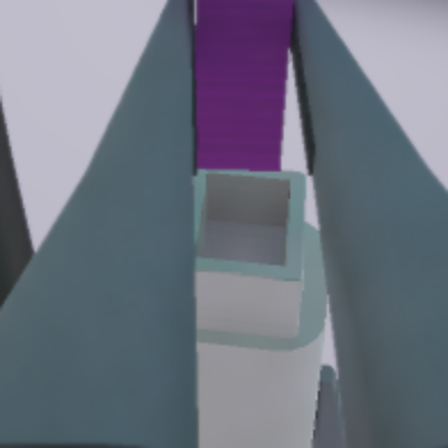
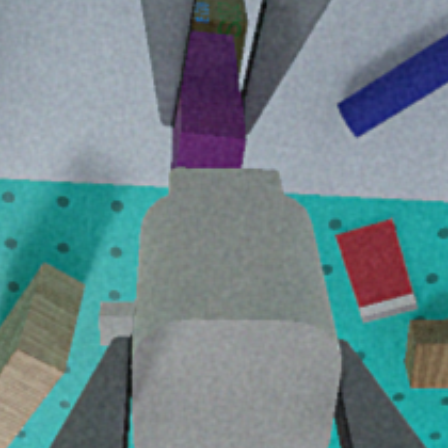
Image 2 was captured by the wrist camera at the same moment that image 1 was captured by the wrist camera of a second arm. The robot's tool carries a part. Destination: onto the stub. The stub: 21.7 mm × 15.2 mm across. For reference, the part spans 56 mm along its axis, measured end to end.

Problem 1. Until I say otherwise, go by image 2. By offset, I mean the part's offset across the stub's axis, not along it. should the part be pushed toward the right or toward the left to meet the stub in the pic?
toward the left
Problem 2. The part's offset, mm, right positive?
2 mm
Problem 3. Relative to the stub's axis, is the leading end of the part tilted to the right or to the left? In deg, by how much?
0°
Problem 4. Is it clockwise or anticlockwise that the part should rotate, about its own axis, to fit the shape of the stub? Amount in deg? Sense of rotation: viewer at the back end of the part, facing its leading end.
6° clockwise
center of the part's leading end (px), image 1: (244, 216)
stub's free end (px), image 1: (235, 130)
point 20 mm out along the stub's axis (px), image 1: (231, 212)
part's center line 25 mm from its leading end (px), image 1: (239, 307)
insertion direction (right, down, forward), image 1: [0.00, -0.87, -0.49]
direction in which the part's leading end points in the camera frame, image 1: [0.00, -0.87, -0.49]
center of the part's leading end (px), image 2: (221, 229)
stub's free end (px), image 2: (207, 178)
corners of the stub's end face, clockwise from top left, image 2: (180, 132), (246, 139), (232, 220), (170, 214)
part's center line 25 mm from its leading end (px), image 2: (226, 297)
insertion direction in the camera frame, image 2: [0.01, -0.61, 0.80]
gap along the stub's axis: 21 mm
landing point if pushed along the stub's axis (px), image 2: (218, 181)
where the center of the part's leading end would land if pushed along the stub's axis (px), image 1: (249, 128)
